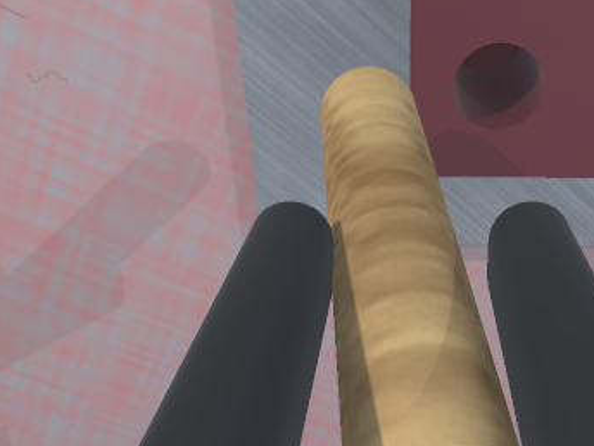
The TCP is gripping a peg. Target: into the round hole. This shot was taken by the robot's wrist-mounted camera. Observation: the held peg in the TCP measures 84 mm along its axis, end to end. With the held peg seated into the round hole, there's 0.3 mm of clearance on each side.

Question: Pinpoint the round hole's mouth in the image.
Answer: [498, 87]
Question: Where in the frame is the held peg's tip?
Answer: [367, 107]
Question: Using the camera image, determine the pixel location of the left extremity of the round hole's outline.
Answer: [453, 90]
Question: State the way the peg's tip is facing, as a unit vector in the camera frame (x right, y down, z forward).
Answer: [-0.12, -0.58, 0.81]
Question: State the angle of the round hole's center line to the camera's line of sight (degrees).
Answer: 23 degrees
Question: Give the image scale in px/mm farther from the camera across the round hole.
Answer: 5.4
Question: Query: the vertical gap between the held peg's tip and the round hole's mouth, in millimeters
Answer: 11.0 mm
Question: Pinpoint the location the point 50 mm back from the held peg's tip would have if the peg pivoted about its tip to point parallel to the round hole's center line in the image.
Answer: [348, 286]
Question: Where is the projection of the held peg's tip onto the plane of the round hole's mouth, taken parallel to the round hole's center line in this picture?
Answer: [370, 82]
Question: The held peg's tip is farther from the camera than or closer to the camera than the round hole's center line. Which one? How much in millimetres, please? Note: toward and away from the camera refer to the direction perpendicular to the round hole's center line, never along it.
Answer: closer, 2.7 mm
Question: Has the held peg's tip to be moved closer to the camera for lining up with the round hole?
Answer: no
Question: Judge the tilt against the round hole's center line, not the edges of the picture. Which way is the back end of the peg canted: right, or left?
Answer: It's canted right.
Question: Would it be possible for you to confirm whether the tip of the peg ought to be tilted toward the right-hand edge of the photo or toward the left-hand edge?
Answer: It ought to be tilted toward the right-hand edge.
